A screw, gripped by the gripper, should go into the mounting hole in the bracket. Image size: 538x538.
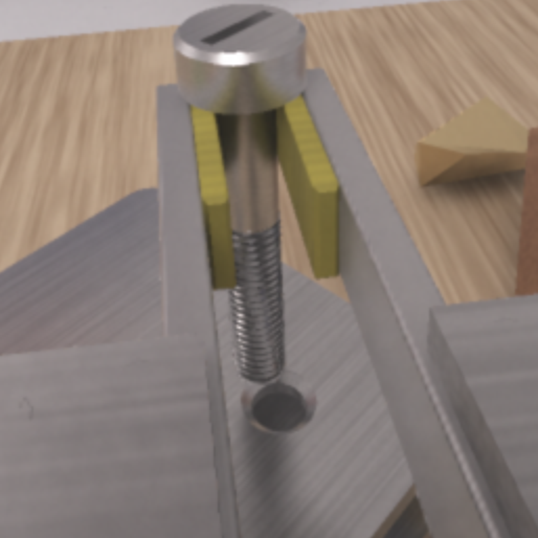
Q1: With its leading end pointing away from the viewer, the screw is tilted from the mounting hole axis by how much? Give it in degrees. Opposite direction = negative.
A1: 0

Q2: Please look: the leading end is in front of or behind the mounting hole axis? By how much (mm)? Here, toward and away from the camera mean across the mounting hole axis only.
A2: 1 mm behind

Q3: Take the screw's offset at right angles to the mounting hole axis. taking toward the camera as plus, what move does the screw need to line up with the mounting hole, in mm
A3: +1 mm

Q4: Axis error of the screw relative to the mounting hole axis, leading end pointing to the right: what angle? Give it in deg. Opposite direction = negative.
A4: 0

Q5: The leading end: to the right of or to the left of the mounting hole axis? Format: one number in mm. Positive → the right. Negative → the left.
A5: -3

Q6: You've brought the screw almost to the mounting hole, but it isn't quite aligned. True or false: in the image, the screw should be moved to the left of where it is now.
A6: False
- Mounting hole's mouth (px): (278, 400)
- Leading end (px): (259, 364)
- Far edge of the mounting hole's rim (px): (277, 376)
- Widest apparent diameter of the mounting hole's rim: 56 px
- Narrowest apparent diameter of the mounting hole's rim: 48 px
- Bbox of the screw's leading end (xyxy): [234, 344, 285, 386]
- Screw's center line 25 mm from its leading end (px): (251, 235)
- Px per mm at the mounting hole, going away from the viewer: 5.8
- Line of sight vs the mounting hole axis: 37 deg
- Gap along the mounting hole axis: 6 mm
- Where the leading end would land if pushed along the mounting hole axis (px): (261, 392)
